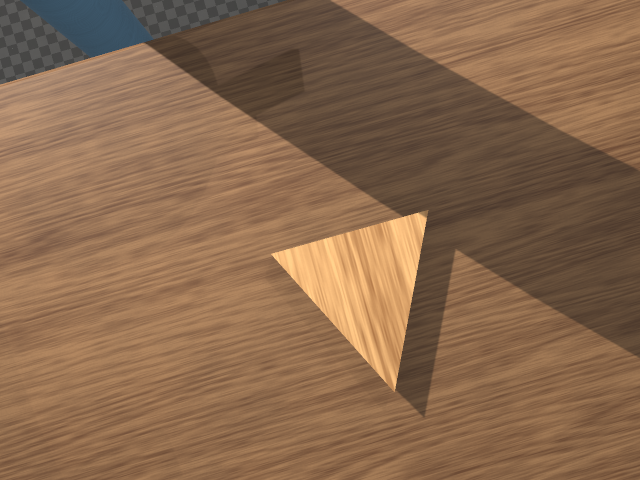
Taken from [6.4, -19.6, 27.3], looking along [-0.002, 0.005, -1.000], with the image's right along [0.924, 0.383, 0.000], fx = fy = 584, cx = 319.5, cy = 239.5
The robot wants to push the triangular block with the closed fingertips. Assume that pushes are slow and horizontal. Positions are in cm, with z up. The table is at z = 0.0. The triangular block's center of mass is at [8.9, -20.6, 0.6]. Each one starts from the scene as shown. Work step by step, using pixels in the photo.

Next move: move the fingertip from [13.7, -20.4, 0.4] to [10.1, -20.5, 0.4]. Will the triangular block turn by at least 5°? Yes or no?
Center of mass: [363, 284]
Path: [461, 320] to [386, 292]
The line of the push goes through the center of mass.
That leaves almost no lever to turn it.
Answer: No

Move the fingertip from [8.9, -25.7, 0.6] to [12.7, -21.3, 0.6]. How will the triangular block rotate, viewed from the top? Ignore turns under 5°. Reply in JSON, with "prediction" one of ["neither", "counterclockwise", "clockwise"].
Center of mass: [363, 284]
Path: [319, 386] to [432, 330]
Looking along the push, its line passes 3.3 cm right of the center of mass.
Pushing on the right turns it counterclockwise.
Answer: {"prediction": "counterclockwise"}

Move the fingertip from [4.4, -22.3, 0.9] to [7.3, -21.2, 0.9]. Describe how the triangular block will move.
Center of mass: [363, 284]
Path: [256, 280] to [325, 283]
The line of the push goes through the center of mass.
The fingertip meets that side 44° from head-on, so it slides along it, and the force ends up left of the center of mass.
That turns it clockwise.
Answer: It slides, and turns clockwise by about 20° (seen from above).
